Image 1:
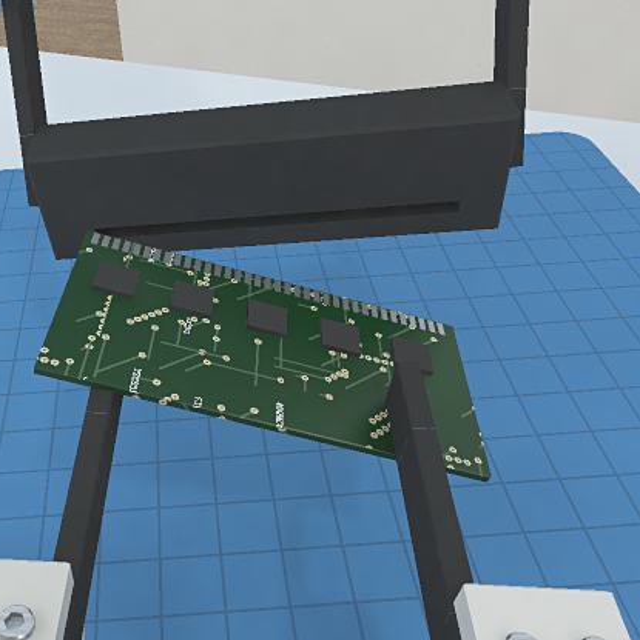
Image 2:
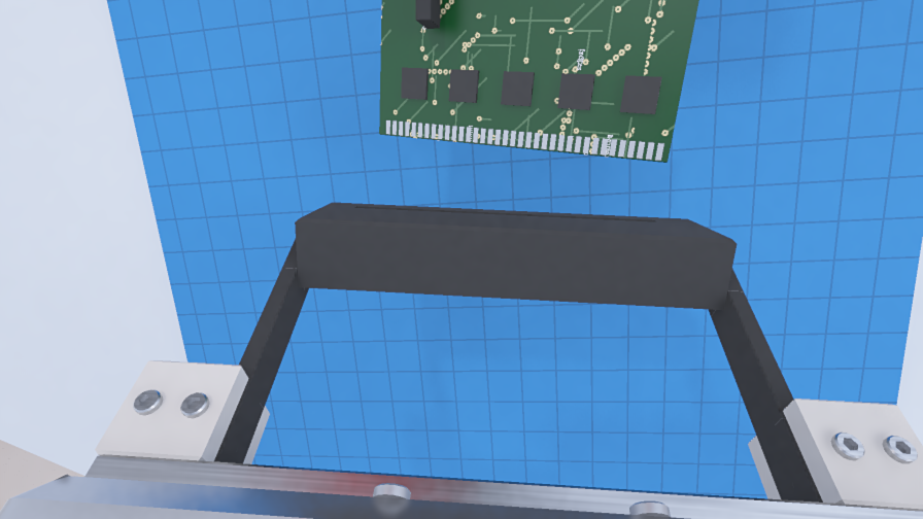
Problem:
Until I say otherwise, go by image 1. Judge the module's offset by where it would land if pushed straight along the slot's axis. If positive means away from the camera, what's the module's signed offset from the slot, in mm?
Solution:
+3.8 mm

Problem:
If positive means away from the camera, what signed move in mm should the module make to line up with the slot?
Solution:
-3.8 mm

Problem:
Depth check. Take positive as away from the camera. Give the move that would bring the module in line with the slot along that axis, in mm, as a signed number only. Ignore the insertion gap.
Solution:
-3.8

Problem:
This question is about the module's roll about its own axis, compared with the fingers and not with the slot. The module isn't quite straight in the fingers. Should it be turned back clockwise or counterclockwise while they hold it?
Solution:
It should be turned back counterclockwise, 12.8 degrees.

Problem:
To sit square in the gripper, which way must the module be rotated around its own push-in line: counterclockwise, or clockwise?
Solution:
It must be rotated counterclockwise, by 12.8 degrees.

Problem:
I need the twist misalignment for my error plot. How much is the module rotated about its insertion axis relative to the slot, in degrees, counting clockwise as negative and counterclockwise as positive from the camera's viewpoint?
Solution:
-20.9°

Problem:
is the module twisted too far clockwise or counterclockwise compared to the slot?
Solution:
clockwise

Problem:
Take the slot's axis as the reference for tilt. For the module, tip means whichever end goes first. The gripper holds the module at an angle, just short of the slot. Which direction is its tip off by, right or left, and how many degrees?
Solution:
Right, 1.9 degrees

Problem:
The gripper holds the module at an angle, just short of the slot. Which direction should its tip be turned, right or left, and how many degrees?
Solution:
Left, 1.9 degrees
